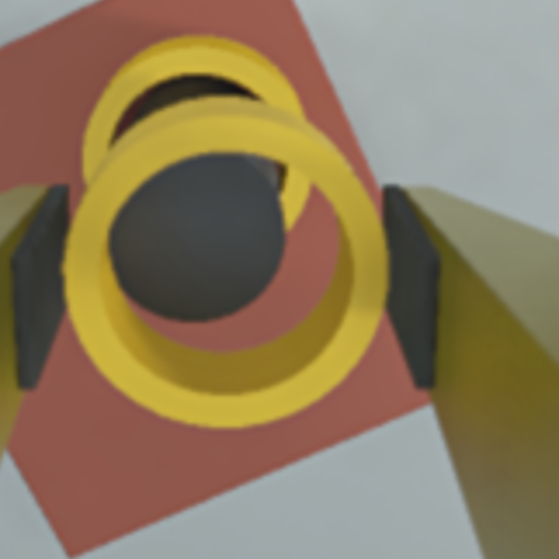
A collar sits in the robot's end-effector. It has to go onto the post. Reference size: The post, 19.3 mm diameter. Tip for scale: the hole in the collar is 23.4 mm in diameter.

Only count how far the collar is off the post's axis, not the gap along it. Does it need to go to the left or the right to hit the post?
left

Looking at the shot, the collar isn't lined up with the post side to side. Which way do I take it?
Left

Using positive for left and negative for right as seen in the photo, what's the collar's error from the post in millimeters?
-3.1 mm
